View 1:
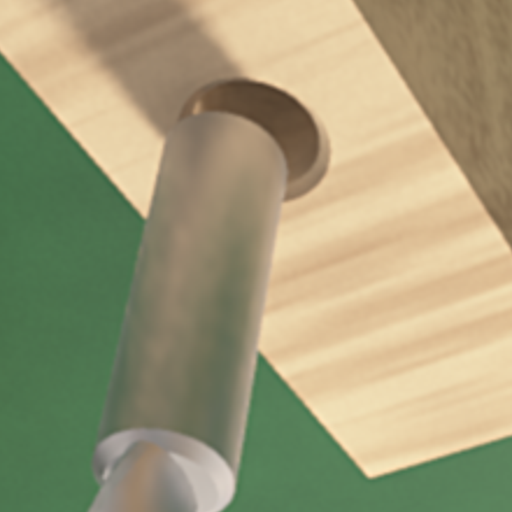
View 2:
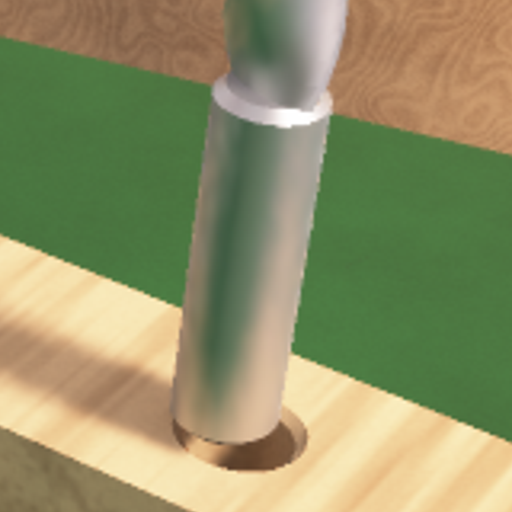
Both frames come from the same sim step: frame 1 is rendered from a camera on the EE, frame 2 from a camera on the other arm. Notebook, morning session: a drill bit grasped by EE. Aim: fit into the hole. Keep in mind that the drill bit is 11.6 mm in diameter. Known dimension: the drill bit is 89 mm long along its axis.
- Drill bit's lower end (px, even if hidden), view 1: [226, 155]
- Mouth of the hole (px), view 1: [254, 143]
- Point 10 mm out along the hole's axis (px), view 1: [241, 216]
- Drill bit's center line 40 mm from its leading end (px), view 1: [161, 487]
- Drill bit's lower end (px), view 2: [223, 418]
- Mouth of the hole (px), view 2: [239, 430]
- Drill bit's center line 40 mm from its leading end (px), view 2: [273, 84]
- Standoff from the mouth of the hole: 2.1 mm
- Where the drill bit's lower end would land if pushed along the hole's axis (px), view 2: [220, 435]
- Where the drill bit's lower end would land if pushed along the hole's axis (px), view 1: [229, 140]

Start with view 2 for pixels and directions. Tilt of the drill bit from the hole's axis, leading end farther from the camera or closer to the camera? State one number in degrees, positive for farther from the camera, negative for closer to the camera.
0

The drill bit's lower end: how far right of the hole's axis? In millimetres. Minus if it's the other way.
-1.9

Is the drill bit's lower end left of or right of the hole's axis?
Left
